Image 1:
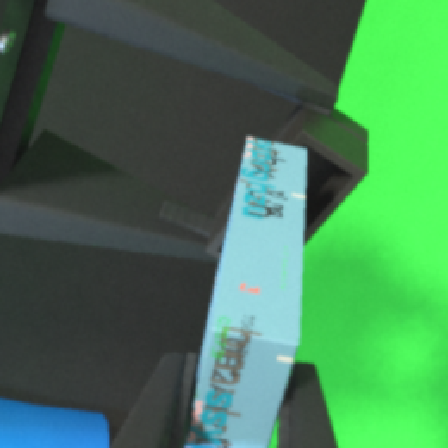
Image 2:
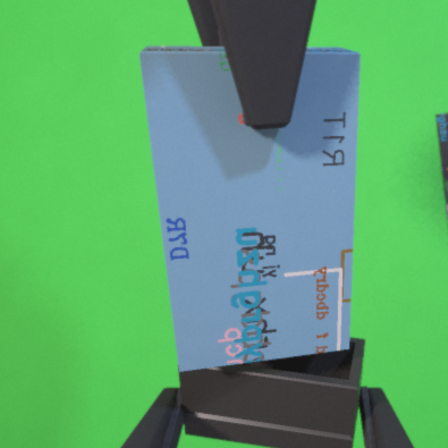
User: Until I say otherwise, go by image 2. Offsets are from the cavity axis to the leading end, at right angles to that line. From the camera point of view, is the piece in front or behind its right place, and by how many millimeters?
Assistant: In front, 5.8 mm
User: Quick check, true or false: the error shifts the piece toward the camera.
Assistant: True
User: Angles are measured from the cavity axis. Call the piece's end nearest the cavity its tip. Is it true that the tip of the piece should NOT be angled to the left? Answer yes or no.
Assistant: no
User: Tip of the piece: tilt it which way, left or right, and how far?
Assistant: 2° to the left
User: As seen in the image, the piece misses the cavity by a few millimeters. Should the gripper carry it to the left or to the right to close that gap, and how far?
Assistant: To the right, 2.8 mm
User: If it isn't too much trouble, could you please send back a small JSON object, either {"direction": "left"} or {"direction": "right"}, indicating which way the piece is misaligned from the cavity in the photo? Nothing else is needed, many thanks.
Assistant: {"direction": "left"}
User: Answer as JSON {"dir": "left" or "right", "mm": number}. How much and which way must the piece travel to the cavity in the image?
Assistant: {"dir": "right", "mm": 2.8}
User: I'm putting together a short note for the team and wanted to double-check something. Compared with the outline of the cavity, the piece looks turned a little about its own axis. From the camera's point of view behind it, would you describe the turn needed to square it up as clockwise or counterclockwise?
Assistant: Clockwise
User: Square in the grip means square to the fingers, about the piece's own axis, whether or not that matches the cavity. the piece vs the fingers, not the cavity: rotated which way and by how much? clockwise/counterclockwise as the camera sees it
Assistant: clockwise, 8°
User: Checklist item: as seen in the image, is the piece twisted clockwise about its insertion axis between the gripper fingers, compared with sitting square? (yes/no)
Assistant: Yes
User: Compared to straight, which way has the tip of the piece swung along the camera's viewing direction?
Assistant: Toward the camera
